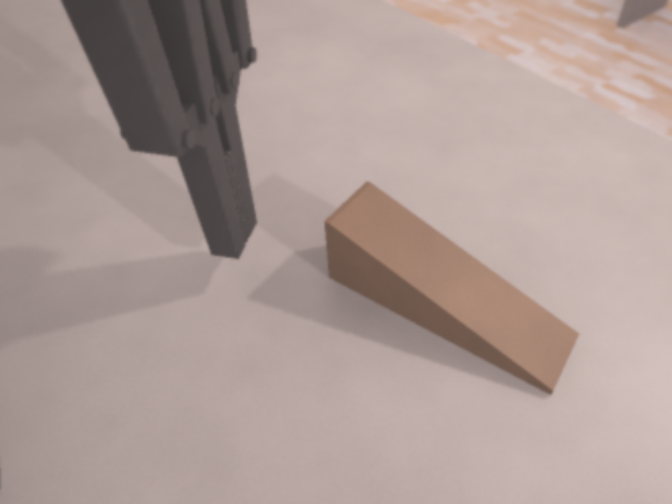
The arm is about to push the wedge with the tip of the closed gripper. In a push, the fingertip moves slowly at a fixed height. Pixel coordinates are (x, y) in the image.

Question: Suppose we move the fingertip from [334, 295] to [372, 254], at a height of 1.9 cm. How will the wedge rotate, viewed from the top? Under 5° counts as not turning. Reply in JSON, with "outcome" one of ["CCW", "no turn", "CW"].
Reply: {"outcome": "CW"}
